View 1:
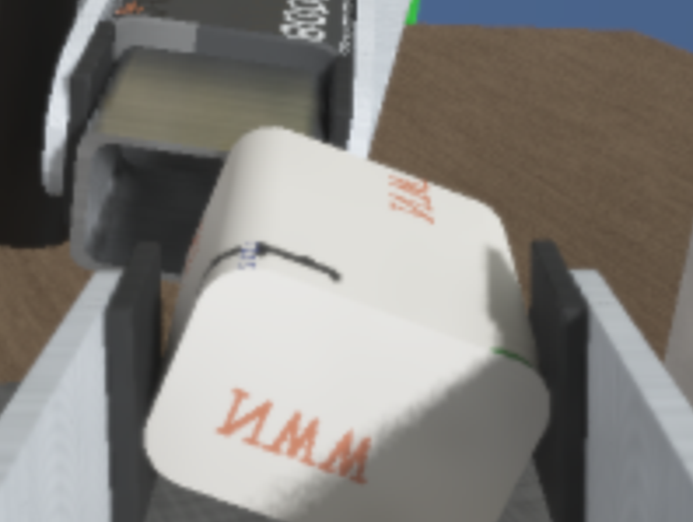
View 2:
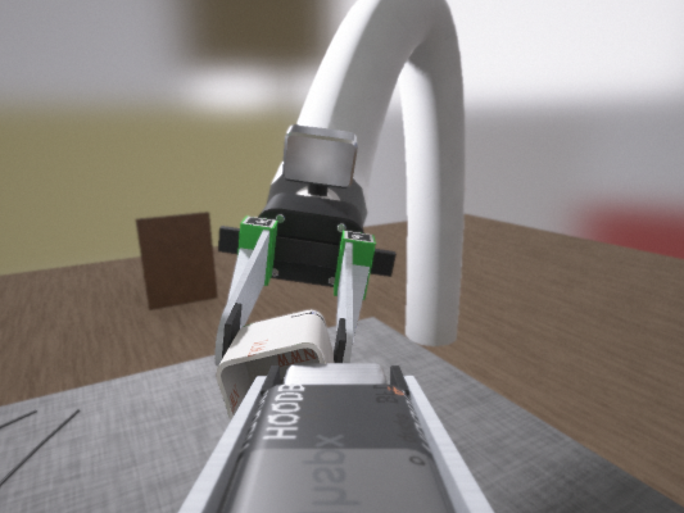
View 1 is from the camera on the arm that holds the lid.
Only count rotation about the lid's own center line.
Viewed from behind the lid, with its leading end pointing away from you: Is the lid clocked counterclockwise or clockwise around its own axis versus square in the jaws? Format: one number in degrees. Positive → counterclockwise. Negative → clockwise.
-22.6
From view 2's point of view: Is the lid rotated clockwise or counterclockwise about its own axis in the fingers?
Counterclockwise
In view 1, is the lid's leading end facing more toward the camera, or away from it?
Away
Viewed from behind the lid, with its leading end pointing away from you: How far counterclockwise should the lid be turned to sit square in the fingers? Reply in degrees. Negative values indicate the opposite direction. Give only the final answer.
22.6
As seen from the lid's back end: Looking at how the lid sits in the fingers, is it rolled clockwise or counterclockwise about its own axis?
Clockwise
